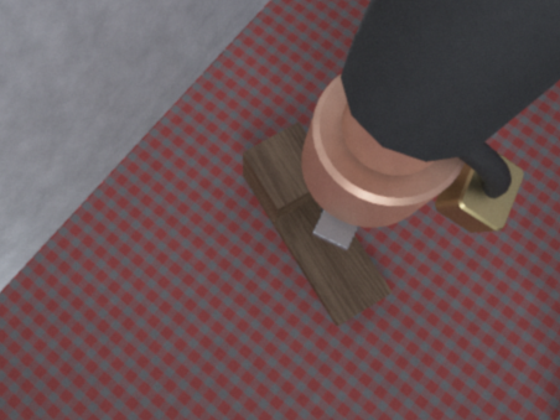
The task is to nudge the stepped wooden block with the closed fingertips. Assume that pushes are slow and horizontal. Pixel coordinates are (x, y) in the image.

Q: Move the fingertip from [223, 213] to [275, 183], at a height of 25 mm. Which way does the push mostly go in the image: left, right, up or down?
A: right

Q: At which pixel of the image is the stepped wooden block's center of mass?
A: [300, 202]

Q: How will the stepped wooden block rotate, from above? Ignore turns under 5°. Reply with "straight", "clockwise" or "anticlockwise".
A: clockwise
